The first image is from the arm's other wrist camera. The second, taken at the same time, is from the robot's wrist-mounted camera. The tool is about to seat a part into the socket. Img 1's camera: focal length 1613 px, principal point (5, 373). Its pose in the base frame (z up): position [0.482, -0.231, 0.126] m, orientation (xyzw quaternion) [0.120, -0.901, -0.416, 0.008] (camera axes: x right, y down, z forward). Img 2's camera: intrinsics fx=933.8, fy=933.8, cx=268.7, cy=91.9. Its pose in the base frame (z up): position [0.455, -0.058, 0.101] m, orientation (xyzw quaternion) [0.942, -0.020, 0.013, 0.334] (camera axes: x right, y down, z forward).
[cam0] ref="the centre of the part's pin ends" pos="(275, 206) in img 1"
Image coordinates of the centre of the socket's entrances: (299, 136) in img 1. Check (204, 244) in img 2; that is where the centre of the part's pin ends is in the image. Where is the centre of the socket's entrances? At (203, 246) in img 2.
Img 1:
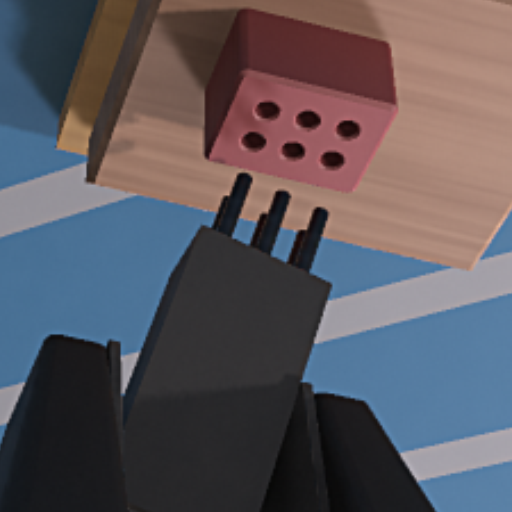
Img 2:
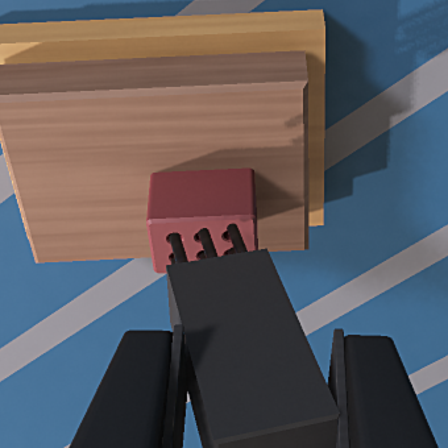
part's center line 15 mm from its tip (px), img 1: (225, 346)
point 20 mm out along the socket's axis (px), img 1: (308, 309)
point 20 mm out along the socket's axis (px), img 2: (200, 384)
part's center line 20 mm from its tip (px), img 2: (243, 357)
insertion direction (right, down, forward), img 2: [-0.04, -0.63, 0.78]
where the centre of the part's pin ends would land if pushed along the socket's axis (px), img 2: (204, 221)
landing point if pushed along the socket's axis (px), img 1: (274, 175)
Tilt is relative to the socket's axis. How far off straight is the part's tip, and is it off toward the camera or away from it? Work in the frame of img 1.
6°, toward the camera
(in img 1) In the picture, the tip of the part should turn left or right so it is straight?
left
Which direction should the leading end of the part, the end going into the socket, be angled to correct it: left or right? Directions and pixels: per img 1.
left
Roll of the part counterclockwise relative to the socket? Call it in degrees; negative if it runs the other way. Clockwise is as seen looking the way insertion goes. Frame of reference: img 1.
-3
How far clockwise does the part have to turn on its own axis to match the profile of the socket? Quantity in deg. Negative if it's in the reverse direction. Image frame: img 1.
-3
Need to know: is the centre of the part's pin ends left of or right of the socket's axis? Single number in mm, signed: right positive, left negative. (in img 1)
-2
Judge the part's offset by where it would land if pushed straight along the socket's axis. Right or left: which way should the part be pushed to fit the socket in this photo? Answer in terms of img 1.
It should be pushed to the right.
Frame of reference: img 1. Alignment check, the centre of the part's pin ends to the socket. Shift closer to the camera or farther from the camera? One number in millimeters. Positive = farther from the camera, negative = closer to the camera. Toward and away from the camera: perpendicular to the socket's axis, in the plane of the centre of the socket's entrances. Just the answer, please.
-4
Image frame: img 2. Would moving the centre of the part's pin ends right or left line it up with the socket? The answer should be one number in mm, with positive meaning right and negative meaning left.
0
